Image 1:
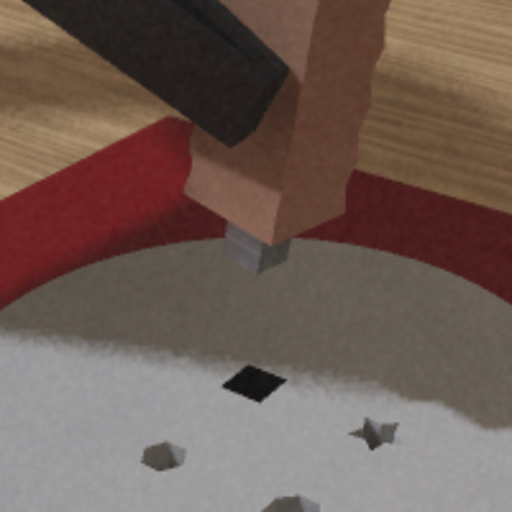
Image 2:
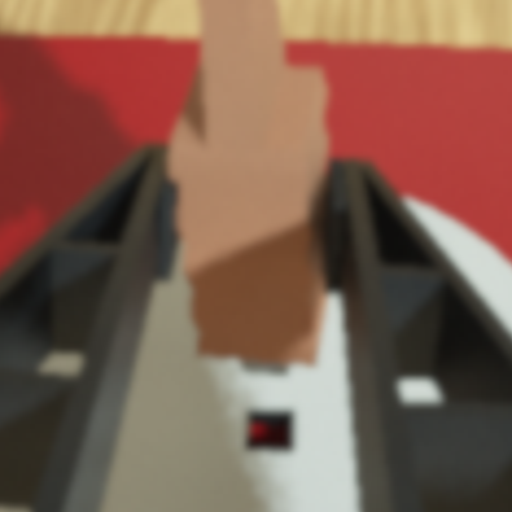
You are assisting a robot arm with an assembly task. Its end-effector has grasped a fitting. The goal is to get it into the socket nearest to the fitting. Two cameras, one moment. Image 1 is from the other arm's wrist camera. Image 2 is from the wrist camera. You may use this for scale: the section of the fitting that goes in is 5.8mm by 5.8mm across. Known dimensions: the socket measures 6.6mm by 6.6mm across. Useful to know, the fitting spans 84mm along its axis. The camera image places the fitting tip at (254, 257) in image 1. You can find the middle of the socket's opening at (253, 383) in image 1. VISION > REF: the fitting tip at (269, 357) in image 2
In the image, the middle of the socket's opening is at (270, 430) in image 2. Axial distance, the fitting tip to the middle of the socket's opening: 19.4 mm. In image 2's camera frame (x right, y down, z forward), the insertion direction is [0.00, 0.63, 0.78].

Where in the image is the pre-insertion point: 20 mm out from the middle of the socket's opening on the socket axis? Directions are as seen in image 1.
(253, 253)
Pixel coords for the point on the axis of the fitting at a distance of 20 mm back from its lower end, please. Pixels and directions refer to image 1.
(282, 109)
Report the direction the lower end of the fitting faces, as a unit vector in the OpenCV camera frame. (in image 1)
[-0.16, 0.75, 0.64]
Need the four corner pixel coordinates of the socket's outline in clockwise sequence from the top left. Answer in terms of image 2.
(248, 408), (295, 409), (294, 452), (245, 450)
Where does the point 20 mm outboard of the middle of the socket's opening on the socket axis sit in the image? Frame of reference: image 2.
(269, 356)
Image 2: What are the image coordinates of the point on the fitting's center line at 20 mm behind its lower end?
(259, 242)
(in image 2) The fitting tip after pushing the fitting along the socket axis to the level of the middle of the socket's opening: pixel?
(270, 429)
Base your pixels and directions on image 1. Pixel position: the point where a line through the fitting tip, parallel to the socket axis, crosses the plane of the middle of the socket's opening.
(254, 383)
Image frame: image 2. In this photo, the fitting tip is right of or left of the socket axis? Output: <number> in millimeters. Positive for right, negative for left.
0.0
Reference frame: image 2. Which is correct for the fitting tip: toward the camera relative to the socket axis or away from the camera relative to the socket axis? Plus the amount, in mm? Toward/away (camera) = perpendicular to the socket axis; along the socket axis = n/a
Away, 0.2 mm
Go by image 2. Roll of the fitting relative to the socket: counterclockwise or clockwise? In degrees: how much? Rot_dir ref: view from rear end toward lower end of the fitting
Clockwise, 6°
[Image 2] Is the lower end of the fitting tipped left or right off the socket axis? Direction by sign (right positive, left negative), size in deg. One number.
3
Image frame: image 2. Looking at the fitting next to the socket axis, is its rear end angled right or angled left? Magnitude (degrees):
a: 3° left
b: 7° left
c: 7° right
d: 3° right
a
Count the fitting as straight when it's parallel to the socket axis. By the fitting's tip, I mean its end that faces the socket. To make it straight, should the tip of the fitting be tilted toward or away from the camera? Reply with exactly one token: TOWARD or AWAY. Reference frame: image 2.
AWAY
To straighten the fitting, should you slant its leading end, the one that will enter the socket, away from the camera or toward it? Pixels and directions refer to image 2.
away
